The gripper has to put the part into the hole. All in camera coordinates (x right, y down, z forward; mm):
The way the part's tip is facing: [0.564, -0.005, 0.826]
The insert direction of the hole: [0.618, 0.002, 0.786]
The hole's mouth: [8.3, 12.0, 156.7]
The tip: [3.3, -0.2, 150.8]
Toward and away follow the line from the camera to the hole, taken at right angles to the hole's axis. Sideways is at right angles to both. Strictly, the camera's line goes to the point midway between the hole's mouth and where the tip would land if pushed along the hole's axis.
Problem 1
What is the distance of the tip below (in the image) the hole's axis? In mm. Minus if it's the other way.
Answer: -12
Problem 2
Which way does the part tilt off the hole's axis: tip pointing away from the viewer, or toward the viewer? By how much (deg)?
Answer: away, 4°
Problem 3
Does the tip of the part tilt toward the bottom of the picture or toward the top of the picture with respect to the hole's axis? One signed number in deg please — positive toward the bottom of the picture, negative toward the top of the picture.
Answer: -1
